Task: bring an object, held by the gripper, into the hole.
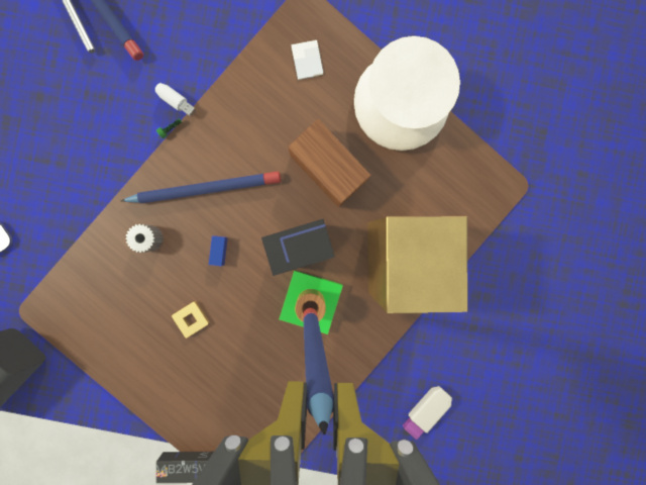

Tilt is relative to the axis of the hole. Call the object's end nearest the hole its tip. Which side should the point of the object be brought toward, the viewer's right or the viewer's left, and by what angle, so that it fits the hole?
The viewer's right, 3°
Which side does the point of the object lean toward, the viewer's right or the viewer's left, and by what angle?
The viewer's left, 3°
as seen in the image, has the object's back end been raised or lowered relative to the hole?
it's been lowered.
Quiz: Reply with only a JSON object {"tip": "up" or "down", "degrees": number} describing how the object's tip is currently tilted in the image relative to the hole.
{"tip": "up", "degrees": 2}
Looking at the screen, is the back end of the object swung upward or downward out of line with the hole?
downward
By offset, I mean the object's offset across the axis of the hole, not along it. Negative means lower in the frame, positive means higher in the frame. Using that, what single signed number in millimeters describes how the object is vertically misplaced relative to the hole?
+3.4 mm
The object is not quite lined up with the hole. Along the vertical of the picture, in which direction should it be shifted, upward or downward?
Downward
